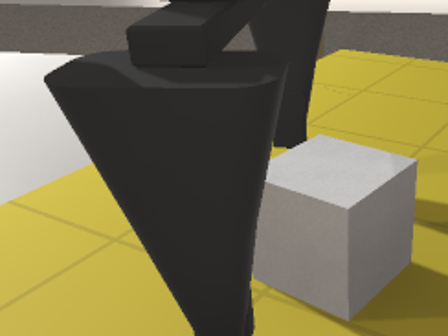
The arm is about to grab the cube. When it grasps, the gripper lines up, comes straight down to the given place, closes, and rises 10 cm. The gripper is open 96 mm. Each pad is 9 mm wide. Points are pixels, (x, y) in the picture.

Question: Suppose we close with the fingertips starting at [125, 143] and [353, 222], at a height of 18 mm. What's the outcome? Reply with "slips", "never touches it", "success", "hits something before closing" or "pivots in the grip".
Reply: hits something before closing
